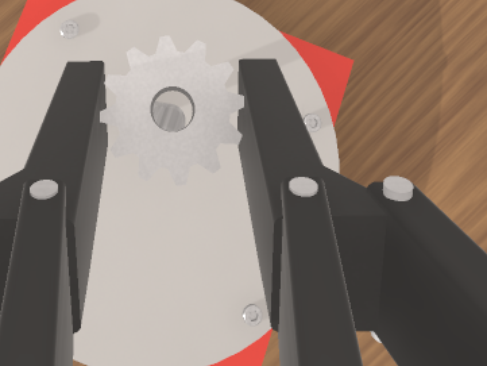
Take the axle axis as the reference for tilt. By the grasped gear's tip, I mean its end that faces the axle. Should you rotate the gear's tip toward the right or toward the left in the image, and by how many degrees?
Toward the left, 10°
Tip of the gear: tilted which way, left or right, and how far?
10° to the right
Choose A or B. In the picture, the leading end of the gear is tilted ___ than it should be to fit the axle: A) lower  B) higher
A
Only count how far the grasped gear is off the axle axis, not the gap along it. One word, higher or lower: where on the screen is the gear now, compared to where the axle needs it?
higher
